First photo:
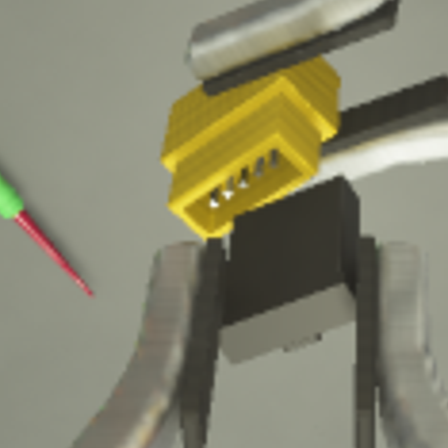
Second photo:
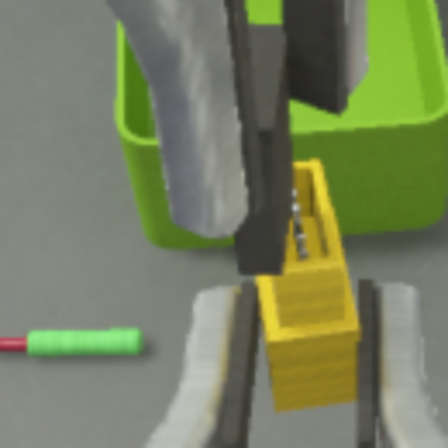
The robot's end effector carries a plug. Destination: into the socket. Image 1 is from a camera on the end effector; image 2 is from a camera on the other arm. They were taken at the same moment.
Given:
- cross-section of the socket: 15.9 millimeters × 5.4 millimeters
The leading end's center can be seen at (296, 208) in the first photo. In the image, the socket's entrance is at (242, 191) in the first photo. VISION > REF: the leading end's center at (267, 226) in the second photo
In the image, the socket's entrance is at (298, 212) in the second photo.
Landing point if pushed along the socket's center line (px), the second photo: (269, 251)
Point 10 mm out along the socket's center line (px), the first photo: (235, 241)
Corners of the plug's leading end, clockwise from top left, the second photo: (252, 179), (295, 180), (283, 277), (237, 276)
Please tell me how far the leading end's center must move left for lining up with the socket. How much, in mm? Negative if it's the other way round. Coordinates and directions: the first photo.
6.9
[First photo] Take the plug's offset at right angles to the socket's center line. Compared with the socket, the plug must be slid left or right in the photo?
Left
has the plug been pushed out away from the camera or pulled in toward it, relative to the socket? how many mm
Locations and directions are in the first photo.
pulled in toward the camera, 1.4 mm
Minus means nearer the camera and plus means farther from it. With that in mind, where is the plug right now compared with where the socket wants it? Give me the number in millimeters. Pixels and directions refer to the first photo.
-1.4 mm
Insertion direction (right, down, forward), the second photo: [-0.02, 0.70, 0.71]
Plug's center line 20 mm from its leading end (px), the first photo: (287, 316)
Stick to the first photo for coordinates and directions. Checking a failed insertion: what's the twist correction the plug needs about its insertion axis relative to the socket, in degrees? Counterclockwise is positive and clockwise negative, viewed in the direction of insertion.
12.0°
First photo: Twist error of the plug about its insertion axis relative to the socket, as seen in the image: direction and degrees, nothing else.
clockwise 12.0°
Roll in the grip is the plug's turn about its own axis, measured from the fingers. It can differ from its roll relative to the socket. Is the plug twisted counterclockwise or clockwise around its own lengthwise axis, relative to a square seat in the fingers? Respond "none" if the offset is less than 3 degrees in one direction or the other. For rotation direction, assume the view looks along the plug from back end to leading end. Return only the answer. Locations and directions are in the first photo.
Counterclockwise
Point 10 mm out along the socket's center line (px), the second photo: (293, 148)
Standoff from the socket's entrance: 3.9 mm
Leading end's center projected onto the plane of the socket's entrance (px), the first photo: (298, 189)
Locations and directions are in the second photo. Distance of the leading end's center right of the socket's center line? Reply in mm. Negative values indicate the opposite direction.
-3.6
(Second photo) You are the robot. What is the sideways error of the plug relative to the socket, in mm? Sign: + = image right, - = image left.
-3.6 mm
